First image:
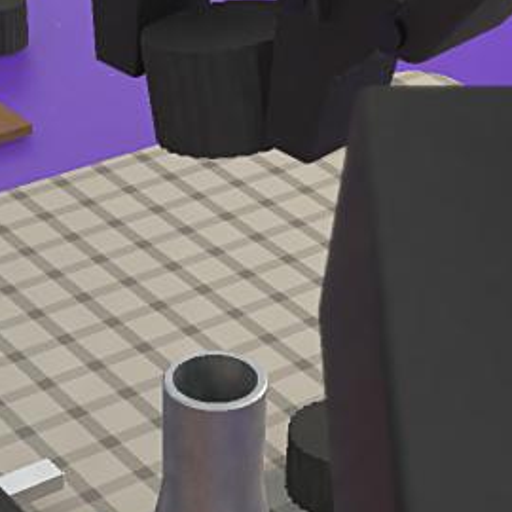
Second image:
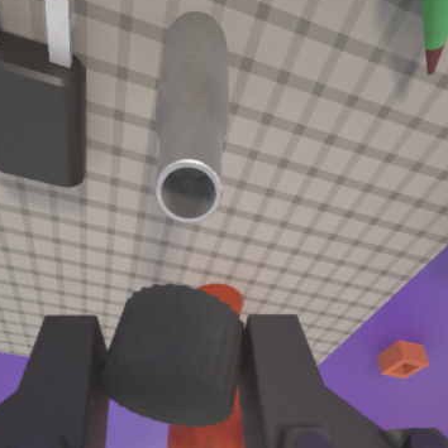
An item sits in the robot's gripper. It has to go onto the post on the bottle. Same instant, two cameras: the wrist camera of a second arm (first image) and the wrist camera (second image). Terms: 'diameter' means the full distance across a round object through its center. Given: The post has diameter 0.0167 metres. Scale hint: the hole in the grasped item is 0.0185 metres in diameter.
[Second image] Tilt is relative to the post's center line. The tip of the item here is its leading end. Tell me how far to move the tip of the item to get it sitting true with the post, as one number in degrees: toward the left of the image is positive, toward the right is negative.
10.5°
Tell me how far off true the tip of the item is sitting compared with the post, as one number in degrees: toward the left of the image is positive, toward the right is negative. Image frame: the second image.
-10.5°
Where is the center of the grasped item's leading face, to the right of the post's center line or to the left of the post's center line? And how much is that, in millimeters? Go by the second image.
Right, 0.5 mm
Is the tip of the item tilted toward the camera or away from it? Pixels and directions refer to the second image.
toward
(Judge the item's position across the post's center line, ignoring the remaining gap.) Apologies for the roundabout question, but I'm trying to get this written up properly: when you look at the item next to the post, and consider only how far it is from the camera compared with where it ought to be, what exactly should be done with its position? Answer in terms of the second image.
Move it farther from the camera
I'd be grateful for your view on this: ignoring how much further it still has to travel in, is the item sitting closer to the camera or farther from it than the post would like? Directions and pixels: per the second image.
closer
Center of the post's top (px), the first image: (215, 378)
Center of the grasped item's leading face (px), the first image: (236, 127)
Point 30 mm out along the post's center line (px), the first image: (219, 211)
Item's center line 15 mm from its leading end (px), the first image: (222, 26)
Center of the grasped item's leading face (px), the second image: (184, 328)
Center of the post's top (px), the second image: (188, 194)
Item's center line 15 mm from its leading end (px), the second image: (165, 398)
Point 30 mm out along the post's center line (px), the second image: (183, 286)
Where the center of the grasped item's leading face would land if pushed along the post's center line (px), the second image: (191, 184)
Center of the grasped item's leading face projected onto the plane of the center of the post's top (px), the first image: (228, 373)
